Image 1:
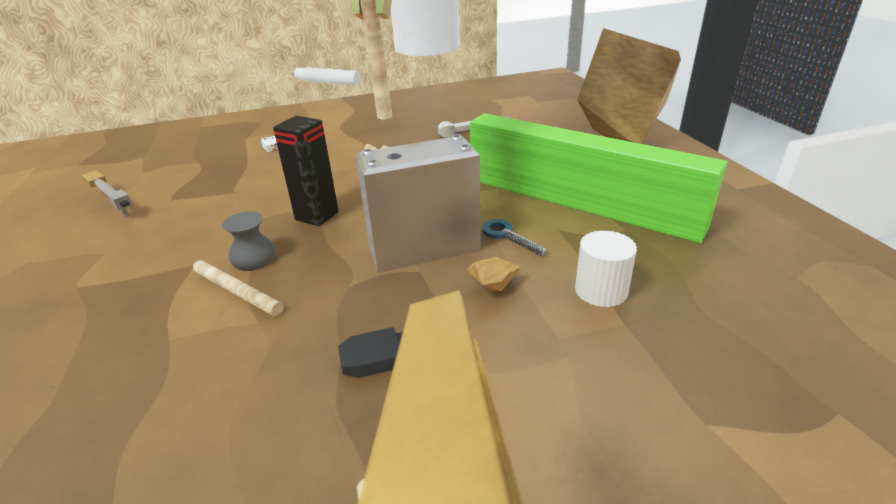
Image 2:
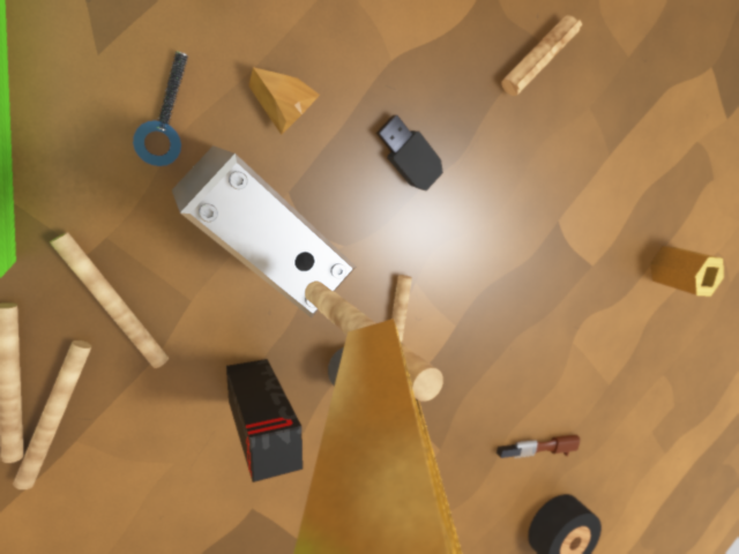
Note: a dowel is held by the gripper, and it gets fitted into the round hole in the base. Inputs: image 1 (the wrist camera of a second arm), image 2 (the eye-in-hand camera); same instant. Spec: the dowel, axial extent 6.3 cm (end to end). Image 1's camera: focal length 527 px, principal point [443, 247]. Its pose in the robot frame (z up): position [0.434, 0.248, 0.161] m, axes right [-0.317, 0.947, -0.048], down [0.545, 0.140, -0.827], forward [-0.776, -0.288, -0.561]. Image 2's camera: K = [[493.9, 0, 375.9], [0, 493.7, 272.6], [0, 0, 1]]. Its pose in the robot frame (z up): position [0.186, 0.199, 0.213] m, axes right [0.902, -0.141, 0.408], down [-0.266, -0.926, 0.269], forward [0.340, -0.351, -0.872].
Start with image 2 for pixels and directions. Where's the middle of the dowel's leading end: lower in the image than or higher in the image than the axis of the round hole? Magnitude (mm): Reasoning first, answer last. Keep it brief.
Leading end at [315, 291], round hole at [304, 261]
Gap along the axis ≈ 18.4 mm
Pushed straight in, it lands at [298, 275]
Its miss has a component of 12.6 px down in the image
Scale that way ≈ 2.85 px/mm
Offset = 12.6 / 2.85 = 4.4 mm
=> Lower, 4.4 mm

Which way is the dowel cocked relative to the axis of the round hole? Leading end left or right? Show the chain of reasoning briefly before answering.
Leading end at [315, 291]
50 mm back along its center line: [394, 357]
If it were straight, that would be at [384, 361]
The difference has a component of 10.6 px right
At about 4.25 px/mm, that's 10.6 / 4.25 = 2.5 mm
Its rear end leans asin(2.5 / 50) = 3° that way, so its leading end points left
=> Left
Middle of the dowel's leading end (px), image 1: [384, 116]
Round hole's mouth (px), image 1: [394, 156]
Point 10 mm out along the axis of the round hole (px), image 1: [392, 136]
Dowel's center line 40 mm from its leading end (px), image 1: [372, 25]
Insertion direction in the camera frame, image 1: [0.05, 0.83, 0.56]
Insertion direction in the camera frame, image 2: [-0.41, -0.27, 0.87]
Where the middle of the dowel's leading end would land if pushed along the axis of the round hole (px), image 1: [389, 153]

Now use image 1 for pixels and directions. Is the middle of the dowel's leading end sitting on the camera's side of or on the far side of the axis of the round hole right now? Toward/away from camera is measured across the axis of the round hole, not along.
Far side
